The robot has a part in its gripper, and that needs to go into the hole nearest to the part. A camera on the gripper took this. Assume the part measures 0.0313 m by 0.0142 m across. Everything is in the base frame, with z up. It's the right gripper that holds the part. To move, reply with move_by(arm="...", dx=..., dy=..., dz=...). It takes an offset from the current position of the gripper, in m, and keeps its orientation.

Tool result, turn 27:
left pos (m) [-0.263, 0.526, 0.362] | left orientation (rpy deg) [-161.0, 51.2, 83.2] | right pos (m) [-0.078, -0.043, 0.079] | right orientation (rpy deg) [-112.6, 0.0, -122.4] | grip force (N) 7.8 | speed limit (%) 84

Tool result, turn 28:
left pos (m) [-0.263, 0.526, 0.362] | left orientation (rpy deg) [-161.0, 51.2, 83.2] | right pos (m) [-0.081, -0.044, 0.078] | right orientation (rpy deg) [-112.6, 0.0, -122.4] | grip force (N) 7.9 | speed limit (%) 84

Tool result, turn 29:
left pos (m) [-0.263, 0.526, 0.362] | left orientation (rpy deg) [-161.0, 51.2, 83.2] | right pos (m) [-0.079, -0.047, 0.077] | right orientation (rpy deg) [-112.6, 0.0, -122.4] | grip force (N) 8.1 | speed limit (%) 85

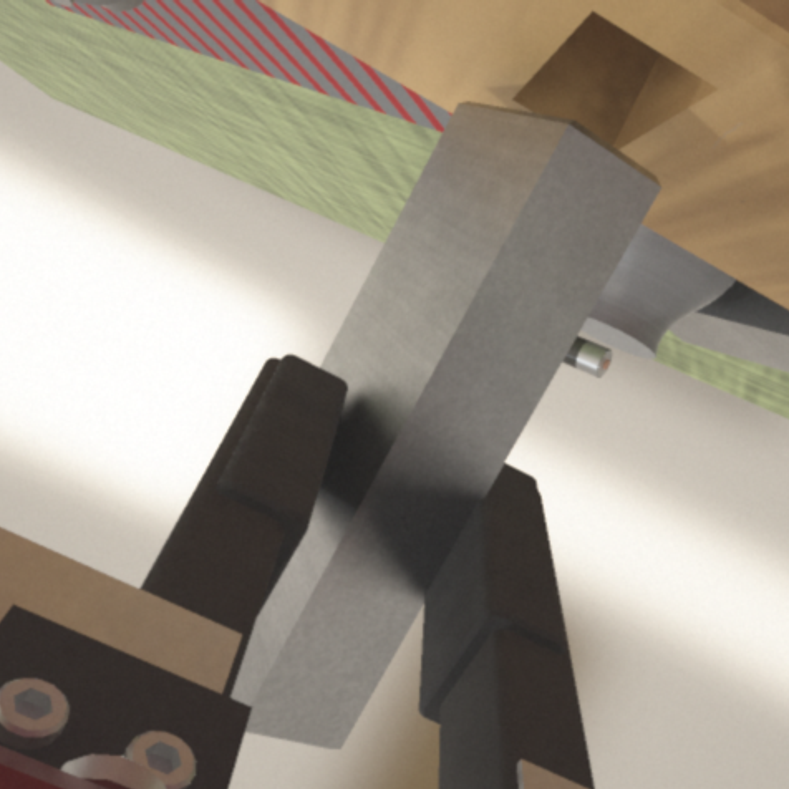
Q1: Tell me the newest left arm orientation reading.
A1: [-161.0, 51.2, 83.2]
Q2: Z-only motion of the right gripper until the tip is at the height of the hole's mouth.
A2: move_by(arm="right", dx=0.000, dy=0.000, dz=-0.006)
